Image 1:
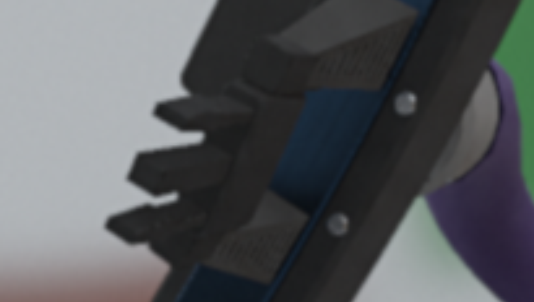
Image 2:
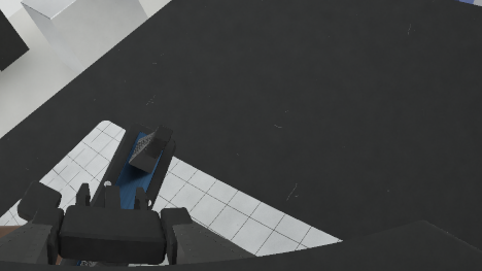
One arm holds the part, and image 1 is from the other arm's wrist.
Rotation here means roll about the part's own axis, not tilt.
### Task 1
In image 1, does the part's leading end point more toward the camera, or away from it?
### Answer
Toward
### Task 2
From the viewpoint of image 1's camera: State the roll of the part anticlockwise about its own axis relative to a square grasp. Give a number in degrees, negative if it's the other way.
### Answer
5
